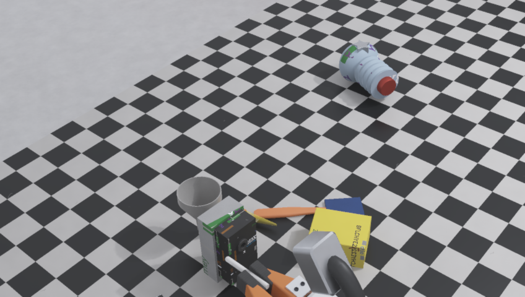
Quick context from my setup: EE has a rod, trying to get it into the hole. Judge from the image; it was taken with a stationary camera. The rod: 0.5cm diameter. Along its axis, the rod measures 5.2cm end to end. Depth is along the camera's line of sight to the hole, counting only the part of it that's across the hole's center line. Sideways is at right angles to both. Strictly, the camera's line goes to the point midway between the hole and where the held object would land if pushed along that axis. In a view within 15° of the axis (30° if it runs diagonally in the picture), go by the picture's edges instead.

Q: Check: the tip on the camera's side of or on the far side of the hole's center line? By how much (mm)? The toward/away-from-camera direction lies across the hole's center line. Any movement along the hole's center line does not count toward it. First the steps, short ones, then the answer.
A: Tip at (226, 257), hole at (243, 245)
Gap along the axis ≈ 0.7 mm
Pushed straight in, it lands at (225, 257)
Its miss has a component of 7.4 px towards the camera
Scale that way ≈ 0.56 px/mm
Offset = 7.4 / 0.56 = 13.2 mm
Final answer: Camera's side, 13.2 mm
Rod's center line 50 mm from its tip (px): (266, 285)
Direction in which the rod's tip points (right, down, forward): [-0.73, -0.39, 0.57]
